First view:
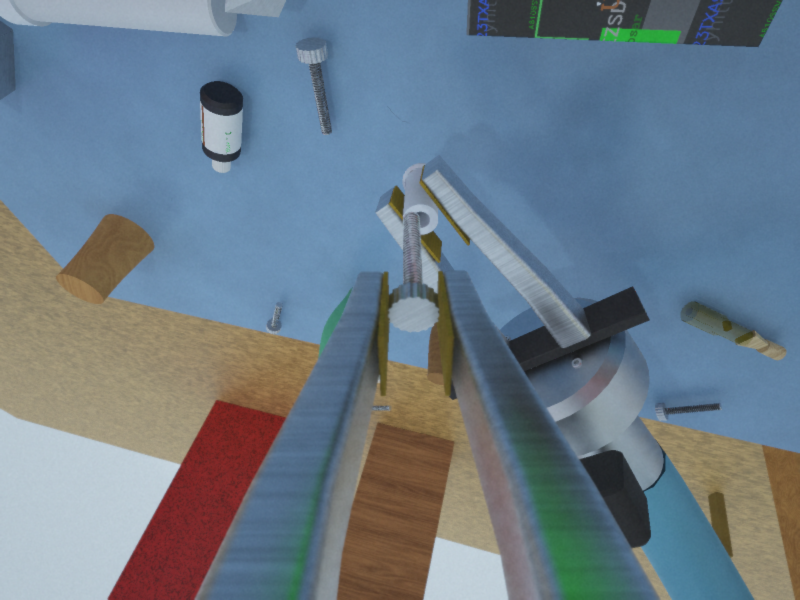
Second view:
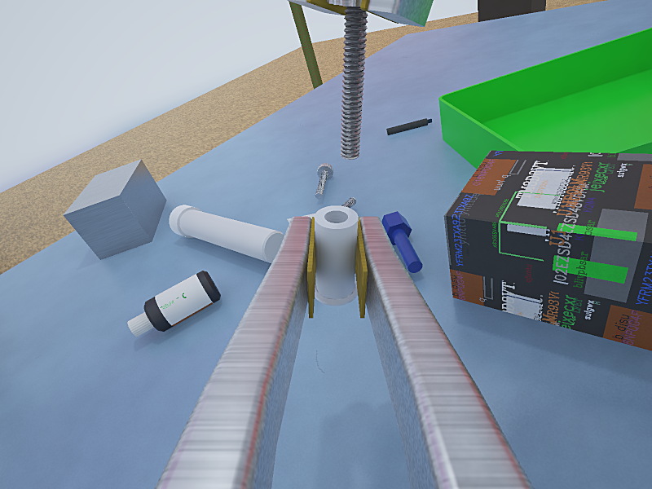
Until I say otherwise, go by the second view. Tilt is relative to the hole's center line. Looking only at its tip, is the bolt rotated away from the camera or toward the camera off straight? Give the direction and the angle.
Away from the camera, 4°
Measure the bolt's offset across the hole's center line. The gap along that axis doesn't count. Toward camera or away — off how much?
10.4 mm away from the camera.
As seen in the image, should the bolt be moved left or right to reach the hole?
Left
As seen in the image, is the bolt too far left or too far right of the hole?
Too far right
